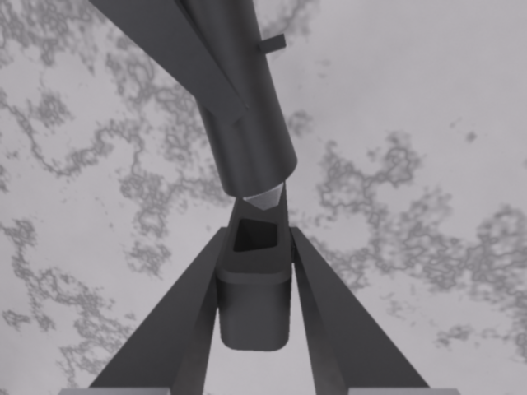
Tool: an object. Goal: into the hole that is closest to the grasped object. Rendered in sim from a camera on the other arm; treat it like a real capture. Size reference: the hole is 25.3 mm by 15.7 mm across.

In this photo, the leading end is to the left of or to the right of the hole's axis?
Right
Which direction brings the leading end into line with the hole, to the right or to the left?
Left
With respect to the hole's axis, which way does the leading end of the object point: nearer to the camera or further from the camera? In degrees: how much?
1° nearer
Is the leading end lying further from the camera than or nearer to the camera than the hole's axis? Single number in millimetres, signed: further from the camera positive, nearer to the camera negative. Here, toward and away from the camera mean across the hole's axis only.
+8.5
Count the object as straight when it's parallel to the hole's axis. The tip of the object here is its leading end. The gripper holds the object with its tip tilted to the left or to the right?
The tip is tilted to the right.
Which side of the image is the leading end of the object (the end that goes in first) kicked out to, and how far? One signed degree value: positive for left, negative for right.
-16°
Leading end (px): [270, 203]
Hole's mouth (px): [256, 232]
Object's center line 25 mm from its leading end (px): [251, 142]
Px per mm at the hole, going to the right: 2.6
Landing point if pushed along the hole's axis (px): [270, 222]
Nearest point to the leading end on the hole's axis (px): [256, 212]
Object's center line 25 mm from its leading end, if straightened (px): [271, 140]
